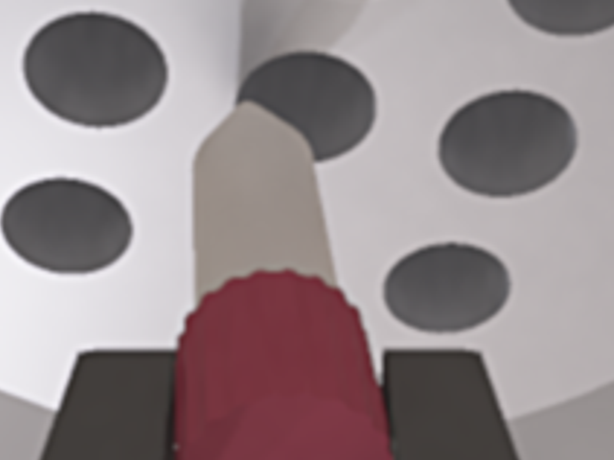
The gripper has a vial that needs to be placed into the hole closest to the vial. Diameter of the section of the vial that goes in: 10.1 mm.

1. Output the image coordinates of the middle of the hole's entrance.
[305, 109]
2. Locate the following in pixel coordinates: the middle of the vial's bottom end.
[246, 114]
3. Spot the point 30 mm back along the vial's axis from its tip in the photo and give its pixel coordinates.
[271, 344]
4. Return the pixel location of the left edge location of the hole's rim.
[234, 109]
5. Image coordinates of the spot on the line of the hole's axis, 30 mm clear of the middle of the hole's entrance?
[316, 389]
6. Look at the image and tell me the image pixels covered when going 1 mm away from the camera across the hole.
8.8
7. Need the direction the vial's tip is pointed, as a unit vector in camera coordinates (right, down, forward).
[-0.08, -0.37, 0.93]
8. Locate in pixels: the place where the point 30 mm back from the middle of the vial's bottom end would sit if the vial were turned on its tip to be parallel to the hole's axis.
[238, 396]
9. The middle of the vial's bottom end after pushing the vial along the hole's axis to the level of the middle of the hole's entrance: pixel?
[247, 111]
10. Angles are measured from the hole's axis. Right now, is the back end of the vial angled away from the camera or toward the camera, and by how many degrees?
Toward the camera, 9 degrees
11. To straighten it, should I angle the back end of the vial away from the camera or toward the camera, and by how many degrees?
Away from the camera, 9 degrees
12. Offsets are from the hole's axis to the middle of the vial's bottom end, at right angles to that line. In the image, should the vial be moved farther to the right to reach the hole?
Yes
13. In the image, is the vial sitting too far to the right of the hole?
No
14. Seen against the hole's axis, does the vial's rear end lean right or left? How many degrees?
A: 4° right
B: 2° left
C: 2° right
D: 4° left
A
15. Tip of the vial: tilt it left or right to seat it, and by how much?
Right by 4°
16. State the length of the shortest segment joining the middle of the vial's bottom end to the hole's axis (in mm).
5.3 mm
